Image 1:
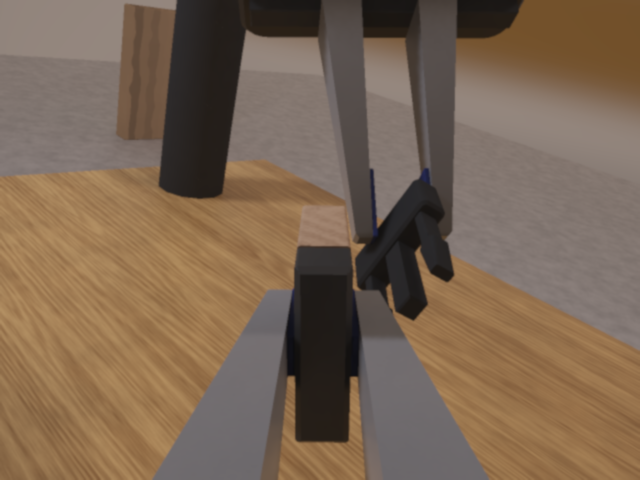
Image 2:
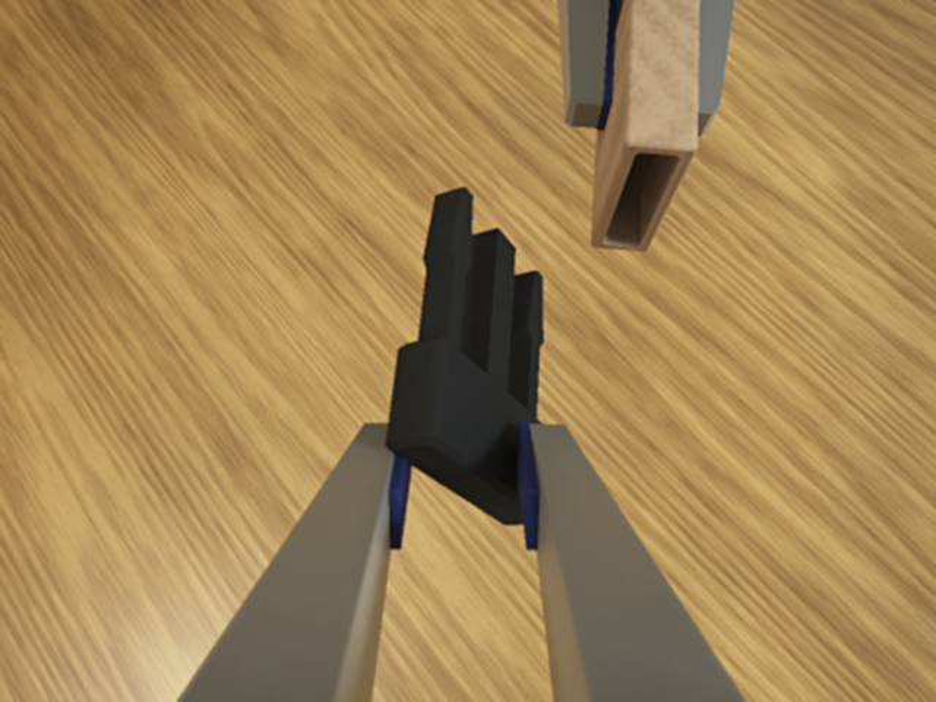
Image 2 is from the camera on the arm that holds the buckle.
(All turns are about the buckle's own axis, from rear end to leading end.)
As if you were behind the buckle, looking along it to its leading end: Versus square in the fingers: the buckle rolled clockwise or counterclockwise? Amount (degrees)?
Counterclockwise, 30.4°
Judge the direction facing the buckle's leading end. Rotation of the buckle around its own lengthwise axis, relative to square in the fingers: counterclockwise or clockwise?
Clockwise
